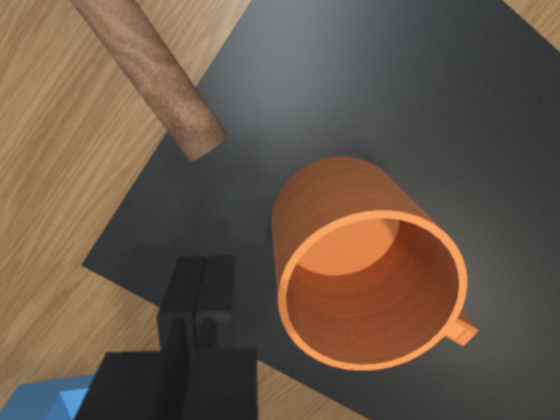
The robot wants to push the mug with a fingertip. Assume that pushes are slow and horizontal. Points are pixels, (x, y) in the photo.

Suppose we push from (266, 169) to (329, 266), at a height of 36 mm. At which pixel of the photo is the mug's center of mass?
(356, 249)

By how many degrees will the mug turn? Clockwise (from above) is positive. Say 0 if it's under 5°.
-29
